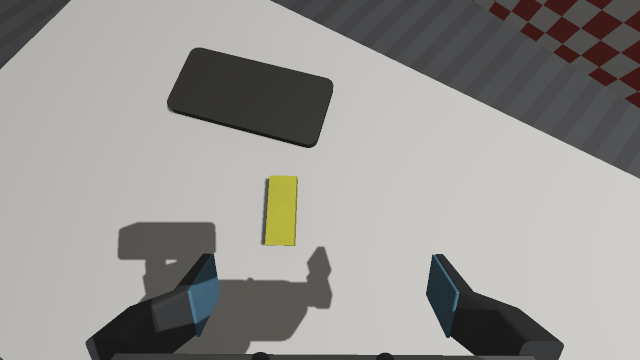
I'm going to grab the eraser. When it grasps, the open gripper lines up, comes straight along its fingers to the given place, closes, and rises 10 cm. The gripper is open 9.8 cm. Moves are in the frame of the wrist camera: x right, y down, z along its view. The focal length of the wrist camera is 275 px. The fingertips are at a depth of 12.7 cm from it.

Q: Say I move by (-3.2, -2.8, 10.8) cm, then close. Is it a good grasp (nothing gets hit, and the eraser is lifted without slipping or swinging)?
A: Yes.

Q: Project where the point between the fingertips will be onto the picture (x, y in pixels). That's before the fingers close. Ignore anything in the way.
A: (284, 198)

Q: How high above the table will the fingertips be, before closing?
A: 1.1 cm

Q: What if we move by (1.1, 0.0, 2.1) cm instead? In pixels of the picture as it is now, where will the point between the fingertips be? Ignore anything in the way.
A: (342, 261)

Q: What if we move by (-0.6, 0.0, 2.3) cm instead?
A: (310, 260)

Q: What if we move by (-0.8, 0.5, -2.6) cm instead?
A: (300, 312)

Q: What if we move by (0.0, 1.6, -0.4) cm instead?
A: (322, 312)
